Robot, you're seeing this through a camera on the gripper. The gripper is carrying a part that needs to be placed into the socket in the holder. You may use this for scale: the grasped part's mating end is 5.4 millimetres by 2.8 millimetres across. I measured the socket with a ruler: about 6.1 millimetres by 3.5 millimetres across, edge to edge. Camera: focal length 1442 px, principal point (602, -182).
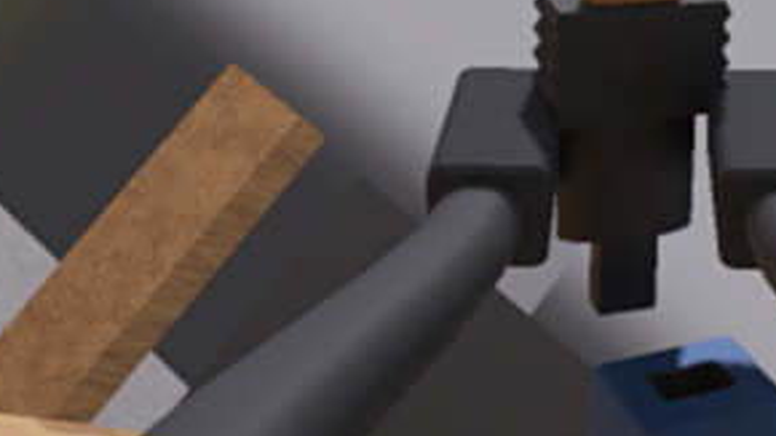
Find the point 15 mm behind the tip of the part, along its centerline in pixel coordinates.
(627, 142)

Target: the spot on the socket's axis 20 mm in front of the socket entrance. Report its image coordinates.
(702, 146)

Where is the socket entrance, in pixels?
(691, 380)

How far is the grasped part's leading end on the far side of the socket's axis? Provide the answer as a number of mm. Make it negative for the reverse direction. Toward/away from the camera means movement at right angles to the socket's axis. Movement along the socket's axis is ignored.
9.5

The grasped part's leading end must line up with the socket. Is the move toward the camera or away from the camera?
Toward

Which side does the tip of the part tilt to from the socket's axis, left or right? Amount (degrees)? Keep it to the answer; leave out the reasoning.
0 degrees

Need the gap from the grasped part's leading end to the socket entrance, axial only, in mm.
0.8 mm

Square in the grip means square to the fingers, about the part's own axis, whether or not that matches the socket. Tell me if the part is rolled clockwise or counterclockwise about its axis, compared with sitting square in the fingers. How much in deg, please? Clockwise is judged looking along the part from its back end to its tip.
Counterclockwise, 20 degrees

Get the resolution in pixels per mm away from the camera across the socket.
7.1

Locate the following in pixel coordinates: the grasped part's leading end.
(622, 304)

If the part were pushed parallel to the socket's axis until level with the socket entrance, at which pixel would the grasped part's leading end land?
(621, 313)

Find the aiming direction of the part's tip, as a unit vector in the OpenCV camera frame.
[-0.03, 0.98, 0.19]

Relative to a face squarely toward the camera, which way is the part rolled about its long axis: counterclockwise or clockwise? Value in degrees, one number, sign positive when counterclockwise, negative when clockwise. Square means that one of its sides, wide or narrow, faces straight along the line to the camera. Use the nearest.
20
